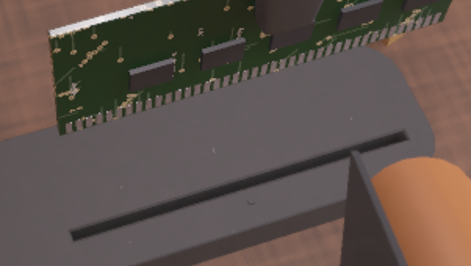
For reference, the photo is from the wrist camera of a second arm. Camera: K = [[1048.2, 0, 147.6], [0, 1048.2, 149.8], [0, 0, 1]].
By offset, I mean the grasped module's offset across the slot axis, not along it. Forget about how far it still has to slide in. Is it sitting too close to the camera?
No
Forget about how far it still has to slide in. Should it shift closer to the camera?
Yes
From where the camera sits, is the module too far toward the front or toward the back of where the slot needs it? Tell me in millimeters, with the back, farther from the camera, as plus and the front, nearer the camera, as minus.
+2.8 mm
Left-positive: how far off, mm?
2.3 mm
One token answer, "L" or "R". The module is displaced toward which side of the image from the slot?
L
